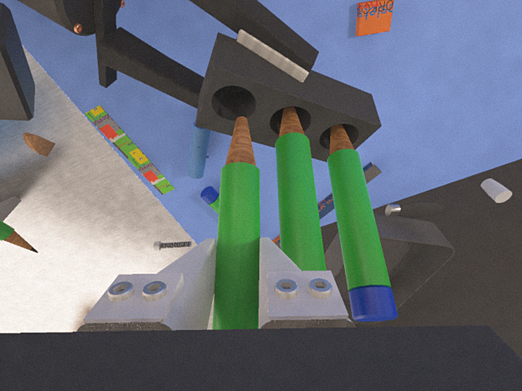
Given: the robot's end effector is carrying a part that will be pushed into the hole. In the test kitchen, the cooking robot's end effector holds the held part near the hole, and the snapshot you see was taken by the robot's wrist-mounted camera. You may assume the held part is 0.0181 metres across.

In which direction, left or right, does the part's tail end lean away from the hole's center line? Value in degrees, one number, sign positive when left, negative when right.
0

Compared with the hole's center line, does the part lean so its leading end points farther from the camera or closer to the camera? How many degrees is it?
closer, 8 degrees

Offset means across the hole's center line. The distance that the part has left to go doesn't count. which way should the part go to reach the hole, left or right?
left

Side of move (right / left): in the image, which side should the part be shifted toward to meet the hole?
Left

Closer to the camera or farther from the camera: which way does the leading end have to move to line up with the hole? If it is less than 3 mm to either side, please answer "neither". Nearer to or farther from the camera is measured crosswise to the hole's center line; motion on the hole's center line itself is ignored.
neither
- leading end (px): (242, 104)
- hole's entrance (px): (233, 104)
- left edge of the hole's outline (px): (211, 102)
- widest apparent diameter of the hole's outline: 45 px
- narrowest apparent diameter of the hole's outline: 35 px
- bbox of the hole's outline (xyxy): [211, 85, 256, 120]
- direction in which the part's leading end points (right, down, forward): [0.00, -0.92, 0.38]

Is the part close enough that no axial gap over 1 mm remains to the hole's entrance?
yes
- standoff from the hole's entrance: 0.3 mm
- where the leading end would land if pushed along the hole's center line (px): (242, 104)
